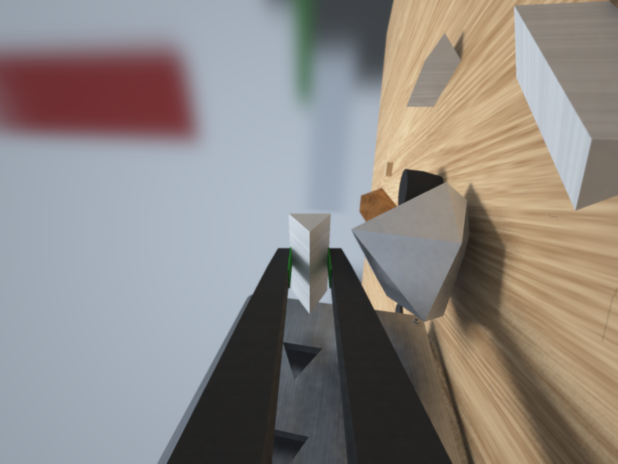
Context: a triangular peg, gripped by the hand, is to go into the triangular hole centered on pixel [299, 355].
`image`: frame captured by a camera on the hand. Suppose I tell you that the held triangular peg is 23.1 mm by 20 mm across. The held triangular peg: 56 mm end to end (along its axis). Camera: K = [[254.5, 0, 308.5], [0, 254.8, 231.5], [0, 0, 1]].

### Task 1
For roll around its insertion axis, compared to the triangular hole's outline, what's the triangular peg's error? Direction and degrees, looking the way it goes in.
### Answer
Counterclockwise 10°
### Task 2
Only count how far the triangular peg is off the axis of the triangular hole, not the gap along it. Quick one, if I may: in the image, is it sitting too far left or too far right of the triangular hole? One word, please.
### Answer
right
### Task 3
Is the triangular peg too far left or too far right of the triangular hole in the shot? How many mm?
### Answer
Right, 6.6 mm
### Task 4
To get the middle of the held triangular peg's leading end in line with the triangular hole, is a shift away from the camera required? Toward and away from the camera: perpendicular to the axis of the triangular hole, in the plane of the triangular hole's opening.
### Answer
No
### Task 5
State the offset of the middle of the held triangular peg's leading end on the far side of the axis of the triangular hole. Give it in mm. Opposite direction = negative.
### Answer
+21.8
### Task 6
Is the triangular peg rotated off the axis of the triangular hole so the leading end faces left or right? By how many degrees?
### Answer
0°
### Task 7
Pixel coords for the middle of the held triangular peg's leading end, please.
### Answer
(309, 297)
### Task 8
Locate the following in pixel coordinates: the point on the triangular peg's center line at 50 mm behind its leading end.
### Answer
(309, 229)
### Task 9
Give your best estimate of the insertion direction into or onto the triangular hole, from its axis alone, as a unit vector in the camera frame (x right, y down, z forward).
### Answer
[0.00, 0.87, 0.50]
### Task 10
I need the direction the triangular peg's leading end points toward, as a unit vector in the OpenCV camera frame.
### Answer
[0.00, 0.87, 0.50]
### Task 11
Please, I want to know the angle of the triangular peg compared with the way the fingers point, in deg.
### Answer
90°
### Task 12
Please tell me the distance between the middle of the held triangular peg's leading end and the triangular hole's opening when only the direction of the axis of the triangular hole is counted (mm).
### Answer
26.8 mm
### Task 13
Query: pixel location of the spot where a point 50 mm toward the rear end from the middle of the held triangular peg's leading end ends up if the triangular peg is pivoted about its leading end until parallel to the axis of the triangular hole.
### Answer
(309, 229)
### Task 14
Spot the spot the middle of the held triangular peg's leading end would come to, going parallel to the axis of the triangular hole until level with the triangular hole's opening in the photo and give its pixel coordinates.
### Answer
(309, 326)
